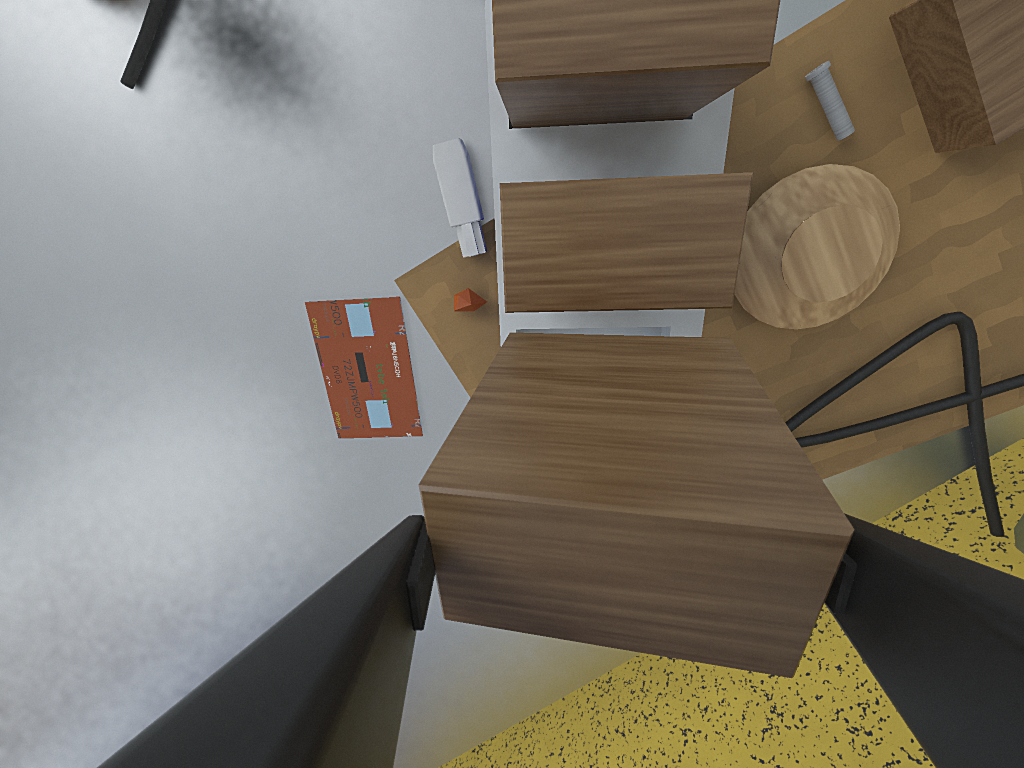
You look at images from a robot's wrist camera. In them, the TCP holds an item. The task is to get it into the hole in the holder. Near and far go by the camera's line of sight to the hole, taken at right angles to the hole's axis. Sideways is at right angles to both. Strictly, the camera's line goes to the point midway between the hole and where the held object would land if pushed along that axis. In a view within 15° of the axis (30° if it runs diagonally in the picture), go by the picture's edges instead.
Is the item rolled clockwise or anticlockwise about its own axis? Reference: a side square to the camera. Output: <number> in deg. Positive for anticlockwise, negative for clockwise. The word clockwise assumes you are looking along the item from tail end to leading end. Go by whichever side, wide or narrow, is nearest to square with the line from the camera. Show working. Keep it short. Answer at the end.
Across its leading end, its midline runs from [514, 380] to [717, 390]
Square to the camera, that would run from [515, 384] to [717, 386]
So it's rolled about 2° clockwise
Final answer: -2
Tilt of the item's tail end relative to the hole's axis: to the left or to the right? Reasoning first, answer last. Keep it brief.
Leading end at [611, 385]
50 mm back along its center line: [609, 525]
If it were straight, that would be at [657, 507]
The difference has a component of 51.4 px to the left
At about 6.4 px/mm, that's 51.4 / 6.4 = 8.0 mm
Its tail end leans asin(8.0 / 50) = 9° that way, so its leading end points to the right
Final answer: left
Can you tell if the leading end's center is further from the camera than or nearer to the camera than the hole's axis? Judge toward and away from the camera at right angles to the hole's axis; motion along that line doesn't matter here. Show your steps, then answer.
Leading end at [611, 385], hole at [590, 367]
Gap along the axis ≈ 45.6 mm
Pushed straight in, it lands at [593, 336]
Its miss has a component of 28.7 px nearer to the camera
Scale that way ≈ 2.59 px/mm
Offset = 28.7 / 2.59 = 11.1 mm
Final answer: nearer
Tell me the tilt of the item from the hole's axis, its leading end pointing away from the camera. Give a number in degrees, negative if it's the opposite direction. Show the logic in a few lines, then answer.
If it were straight, the item would be seen about 24° from end-on
It's seen about 27° from end-on
Its tail end leans 27 - 24 = 3° further from the camera, so its leading end points nearer to the camera
Final answer: -3
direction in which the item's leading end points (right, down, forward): [0.20, -0.45, 0.87]
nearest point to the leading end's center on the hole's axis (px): [607, 425]
